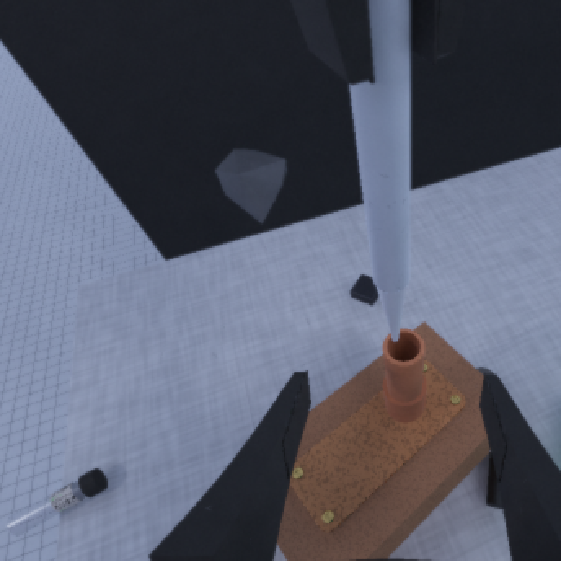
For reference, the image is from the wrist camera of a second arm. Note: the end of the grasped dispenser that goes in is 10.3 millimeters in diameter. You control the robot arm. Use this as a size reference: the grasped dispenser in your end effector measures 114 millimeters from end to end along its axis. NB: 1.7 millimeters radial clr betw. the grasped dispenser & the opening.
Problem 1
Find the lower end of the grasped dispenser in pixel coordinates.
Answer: (395, 339)

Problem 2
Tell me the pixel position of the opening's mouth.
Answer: (403, 346)

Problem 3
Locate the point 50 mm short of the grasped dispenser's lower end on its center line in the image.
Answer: (389, 251)

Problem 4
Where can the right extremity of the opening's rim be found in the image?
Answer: (420, 345)

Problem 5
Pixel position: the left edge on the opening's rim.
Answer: (386, 347)

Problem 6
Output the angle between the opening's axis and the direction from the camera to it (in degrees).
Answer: 29 degrees

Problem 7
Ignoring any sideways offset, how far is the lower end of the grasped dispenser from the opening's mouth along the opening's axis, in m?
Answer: 0.0084 m

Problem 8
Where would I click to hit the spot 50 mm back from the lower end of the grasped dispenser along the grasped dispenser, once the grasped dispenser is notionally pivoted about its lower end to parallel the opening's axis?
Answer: (389, 251)

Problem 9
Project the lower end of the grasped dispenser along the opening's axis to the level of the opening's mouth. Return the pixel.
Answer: (395, 350)

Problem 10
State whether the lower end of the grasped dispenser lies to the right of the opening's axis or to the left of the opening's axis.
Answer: left

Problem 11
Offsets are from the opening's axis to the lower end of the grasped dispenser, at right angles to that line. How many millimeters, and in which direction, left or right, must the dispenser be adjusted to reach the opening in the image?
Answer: 3.2 mm, right

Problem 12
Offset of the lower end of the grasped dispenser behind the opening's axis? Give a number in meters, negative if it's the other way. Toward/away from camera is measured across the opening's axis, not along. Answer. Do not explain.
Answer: -0.0016

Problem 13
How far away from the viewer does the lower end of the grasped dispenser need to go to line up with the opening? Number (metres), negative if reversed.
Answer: +0.0016

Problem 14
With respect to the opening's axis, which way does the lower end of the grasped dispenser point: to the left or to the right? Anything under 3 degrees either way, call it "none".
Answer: none

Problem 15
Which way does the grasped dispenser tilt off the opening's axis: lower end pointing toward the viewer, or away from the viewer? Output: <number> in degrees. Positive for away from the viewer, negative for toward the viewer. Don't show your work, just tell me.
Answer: 0

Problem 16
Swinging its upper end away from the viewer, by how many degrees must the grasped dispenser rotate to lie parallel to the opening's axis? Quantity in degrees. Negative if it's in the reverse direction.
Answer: 0
